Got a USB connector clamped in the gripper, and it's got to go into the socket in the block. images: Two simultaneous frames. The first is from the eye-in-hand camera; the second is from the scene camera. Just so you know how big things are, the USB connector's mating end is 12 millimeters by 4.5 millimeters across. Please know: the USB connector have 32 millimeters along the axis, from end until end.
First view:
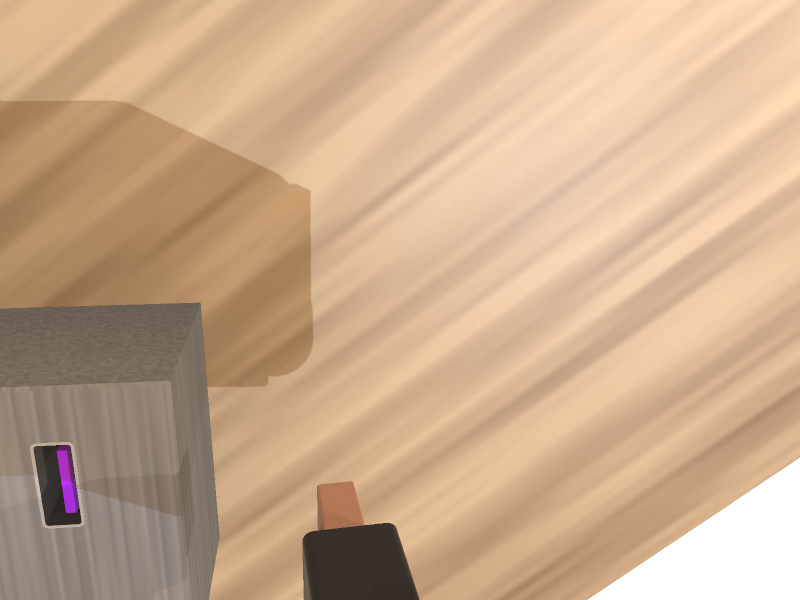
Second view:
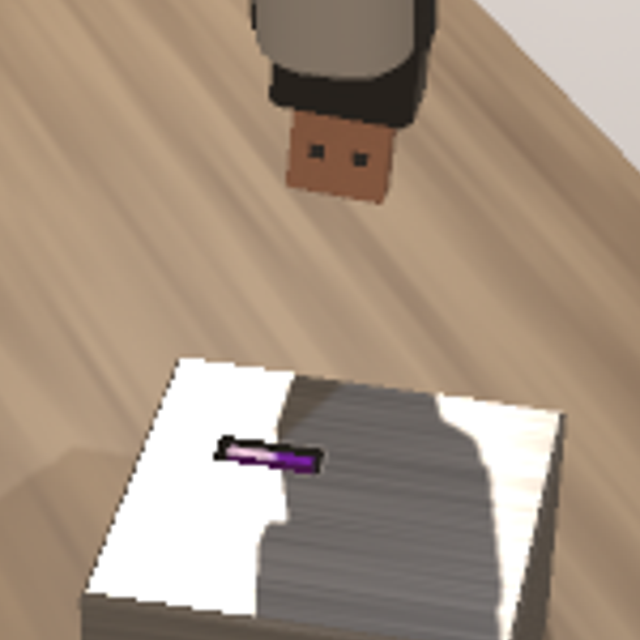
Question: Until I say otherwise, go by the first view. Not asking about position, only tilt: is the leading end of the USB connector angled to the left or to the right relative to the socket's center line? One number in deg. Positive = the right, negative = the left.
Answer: -6

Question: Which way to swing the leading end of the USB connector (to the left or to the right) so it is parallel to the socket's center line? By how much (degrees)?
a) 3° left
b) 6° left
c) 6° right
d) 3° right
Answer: c

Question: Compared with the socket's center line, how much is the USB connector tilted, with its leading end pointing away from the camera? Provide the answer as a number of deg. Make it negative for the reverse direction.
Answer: -1

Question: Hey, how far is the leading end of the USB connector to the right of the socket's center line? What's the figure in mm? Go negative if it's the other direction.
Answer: 35
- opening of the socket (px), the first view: (58, 485)
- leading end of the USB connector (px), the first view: (335, 522)
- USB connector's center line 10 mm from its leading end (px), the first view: (346, 575)
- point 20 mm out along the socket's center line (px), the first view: (6, 582)
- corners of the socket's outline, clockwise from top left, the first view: (32, 446), (70, 444), (82, 523), (45, 526)
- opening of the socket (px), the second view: (268, 455)
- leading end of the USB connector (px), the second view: (337, 188)
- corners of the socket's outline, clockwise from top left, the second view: (220, 434), (326, 449), (317, 476), (210, 460)
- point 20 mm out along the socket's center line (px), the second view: (271, 313)
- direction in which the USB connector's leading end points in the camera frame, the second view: [-0.14, 0.85, 0.51]
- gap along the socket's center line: 12 mm
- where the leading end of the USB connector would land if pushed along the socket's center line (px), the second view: (334, 270)
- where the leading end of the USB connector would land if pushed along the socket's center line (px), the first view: (332, 471)

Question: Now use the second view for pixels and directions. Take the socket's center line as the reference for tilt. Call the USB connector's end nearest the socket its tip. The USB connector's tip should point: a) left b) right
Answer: b

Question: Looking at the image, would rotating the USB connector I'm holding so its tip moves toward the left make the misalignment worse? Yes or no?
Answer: Yes

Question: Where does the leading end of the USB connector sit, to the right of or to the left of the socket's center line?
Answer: right
